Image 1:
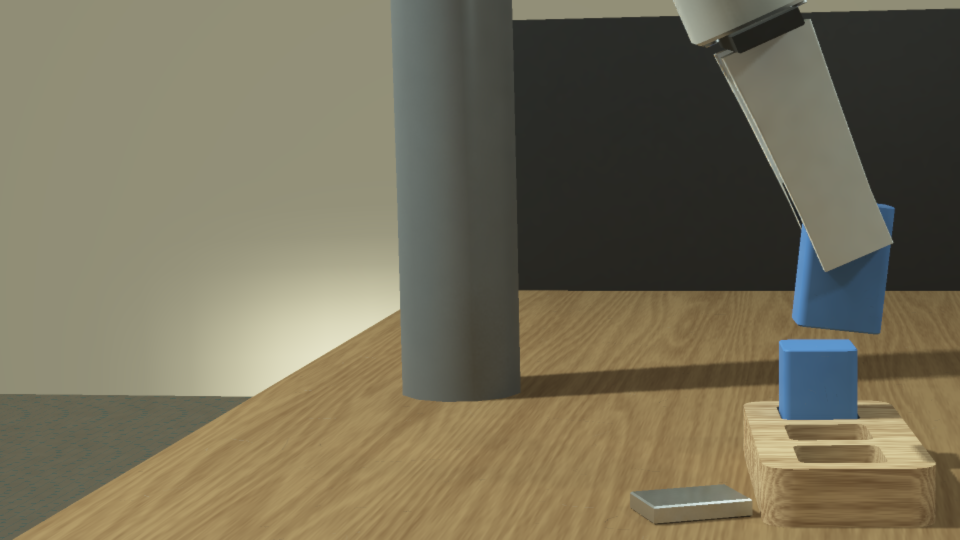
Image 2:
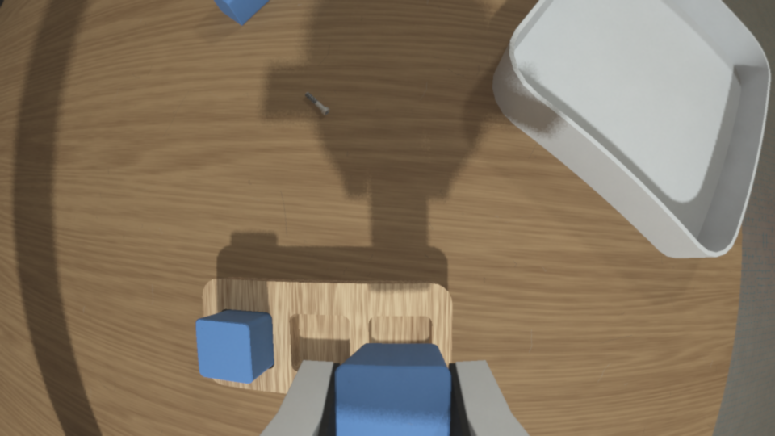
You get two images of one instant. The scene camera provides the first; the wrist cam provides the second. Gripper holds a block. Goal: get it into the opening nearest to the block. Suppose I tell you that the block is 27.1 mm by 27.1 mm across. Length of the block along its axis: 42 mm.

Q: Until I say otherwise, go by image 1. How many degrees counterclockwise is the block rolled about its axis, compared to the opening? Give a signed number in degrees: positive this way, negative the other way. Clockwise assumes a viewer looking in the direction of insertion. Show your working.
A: Across its tip, its midline runs from (795, 322) to (874, 330)
Matched to the opening, that would run from (795, 322) to (874, 330)
So it's rolled about 0°
Answer: 0
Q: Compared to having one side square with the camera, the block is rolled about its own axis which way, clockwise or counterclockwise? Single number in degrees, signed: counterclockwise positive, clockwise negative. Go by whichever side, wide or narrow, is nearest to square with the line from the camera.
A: 6
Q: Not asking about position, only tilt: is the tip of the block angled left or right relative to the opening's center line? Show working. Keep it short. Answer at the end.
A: Tip at (835, 326)
10 mm back along its center line: (838, 296)
If it were straight, that would be at (835, 296)
The difference has a component of 3.4 px right
At about 3.07 px/mm, that's 3.4 / 3.07 = 1.1 mm
Its back end leans asin(1.1 / 10) = 6° that way, so its tip points left
Answer: left
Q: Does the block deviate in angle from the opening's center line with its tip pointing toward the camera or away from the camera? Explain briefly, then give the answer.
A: If it were straight, the block would be seen about 82° from end-on
It's seen about 85° from end-on
Its back end leans 85 - 82 = 3° away from the camera, so its tip points toward the camera
Answer: toward
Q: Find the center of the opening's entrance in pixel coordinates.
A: (839, 453)
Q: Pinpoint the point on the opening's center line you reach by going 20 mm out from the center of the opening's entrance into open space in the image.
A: (839, 395)
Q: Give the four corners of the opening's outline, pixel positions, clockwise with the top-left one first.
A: (792, 445), (877, 445), (889, 462), (799, 463)
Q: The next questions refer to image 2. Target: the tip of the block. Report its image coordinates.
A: (399, 381)
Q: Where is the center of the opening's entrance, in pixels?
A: (400, 346)
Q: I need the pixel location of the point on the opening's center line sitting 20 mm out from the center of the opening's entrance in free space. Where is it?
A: (400, 358)
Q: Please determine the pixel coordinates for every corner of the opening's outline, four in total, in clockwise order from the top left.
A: (368, 316), (432, 315), (431, 375), (369, 375)
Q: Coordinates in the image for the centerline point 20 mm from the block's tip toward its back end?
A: (396, 396)
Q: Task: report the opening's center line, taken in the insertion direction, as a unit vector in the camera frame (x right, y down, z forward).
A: [0.02, 0.11, 0.99]
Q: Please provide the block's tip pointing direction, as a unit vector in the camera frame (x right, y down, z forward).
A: [0.06, 0.22, 0.97]
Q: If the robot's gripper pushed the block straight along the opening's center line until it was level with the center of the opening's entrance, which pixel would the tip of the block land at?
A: (400, 349)
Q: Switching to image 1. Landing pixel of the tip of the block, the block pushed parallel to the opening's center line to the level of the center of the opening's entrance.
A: (835, 453)
